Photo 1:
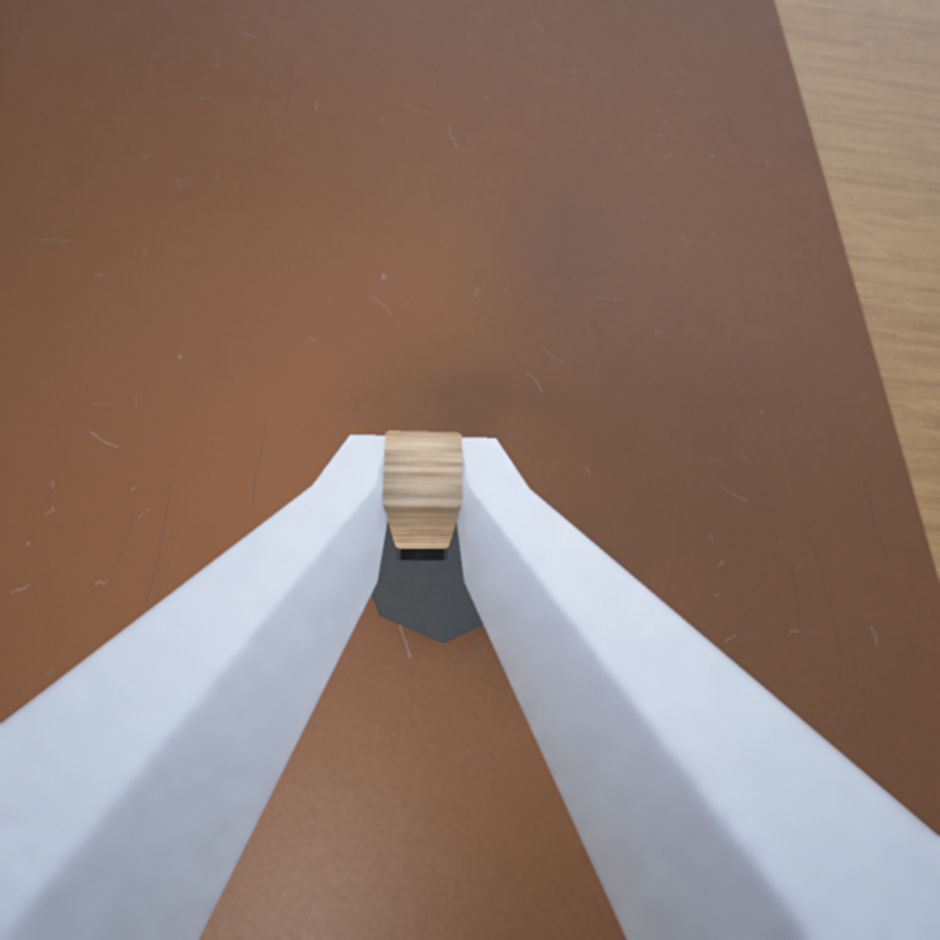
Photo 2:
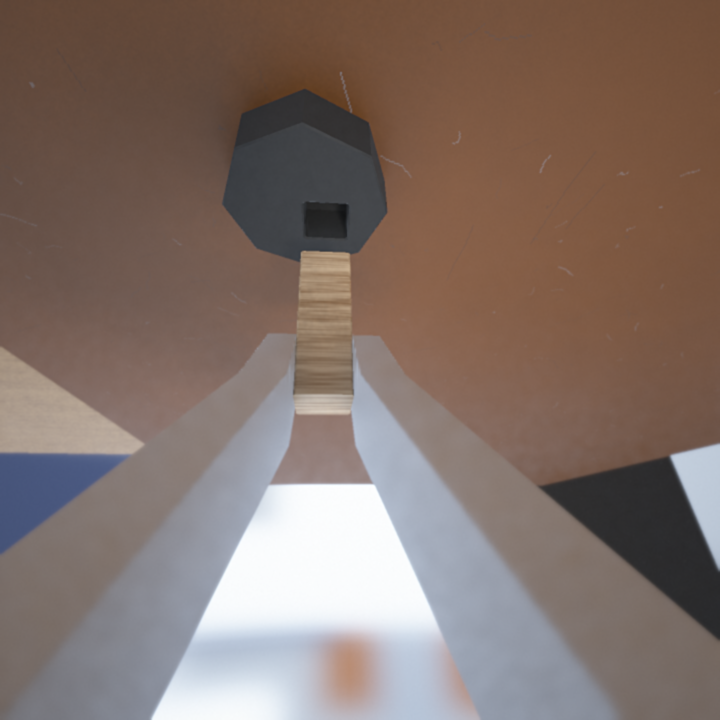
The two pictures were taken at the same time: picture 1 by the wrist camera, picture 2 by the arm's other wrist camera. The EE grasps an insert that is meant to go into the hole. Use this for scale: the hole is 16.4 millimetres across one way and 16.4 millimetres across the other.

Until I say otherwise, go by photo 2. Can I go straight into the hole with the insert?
Yes. It's lined up and straight, so push it straight in.
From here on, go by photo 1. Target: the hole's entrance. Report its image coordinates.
(422, 536)
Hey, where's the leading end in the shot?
(422, 521)
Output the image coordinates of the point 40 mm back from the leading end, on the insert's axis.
(423, 481)
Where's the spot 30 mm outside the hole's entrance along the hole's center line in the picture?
(423, 516)
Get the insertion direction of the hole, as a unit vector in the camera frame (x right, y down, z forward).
[-0.08, 0.34, 0.94]
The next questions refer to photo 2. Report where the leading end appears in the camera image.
(325, 268)
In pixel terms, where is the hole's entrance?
(326, 222)
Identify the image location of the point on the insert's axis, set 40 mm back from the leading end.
(323, 374)
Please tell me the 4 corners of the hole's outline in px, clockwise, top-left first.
(302, 202), (349, 205), (346, 239), (304, 238)
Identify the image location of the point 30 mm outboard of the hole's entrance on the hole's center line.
(324, 286)
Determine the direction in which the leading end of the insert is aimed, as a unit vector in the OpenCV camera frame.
[-0.02, -0.89, 0.46]
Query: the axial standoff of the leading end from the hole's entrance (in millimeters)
22 mm
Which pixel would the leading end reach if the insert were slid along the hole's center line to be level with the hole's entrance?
(326, 222)
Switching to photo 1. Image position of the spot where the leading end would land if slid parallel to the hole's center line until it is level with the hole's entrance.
(422, 536)
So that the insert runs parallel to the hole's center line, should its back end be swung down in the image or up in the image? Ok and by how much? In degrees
0°
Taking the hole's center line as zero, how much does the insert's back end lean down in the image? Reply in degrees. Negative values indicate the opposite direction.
0
